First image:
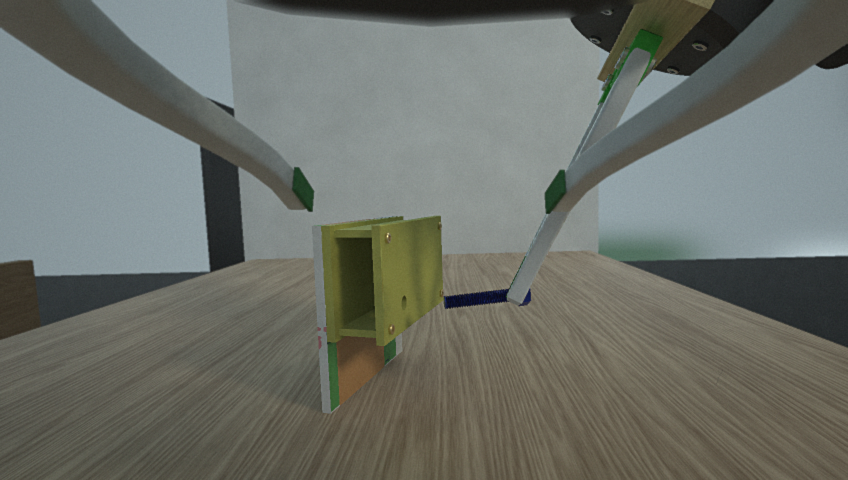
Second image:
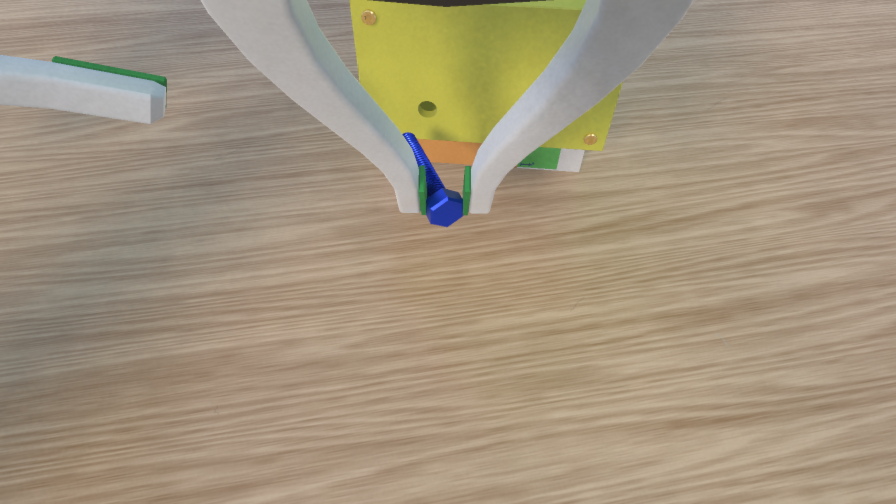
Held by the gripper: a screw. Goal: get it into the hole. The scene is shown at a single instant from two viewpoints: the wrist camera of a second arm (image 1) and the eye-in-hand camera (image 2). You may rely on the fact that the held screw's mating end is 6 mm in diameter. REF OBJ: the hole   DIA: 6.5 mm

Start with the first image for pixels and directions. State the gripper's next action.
Swing the screw's rear end 9° down in the image and 24° towards the camera, pivoting on its tip. Shift the screw 1 mm down in the image and 5 mm away from the camera. Then guide it straight in.
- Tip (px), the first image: (444, 302)
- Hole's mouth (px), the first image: (404, 303)
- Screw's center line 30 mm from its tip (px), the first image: (512, 294)
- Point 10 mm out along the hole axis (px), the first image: (425, 303)
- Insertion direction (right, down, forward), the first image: [-0.95, 0.00, 0.30]
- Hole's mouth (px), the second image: (427, 109)
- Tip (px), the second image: (406, 140)
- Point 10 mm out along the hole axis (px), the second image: (423, 127)
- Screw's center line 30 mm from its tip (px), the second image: (439, 198)
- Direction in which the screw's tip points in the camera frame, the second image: [-0.35, -0.67, 0.65]
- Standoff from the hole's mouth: 20 mm
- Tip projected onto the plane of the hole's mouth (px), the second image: (414, 103)
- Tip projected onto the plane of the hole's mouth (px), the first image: (400, 300)
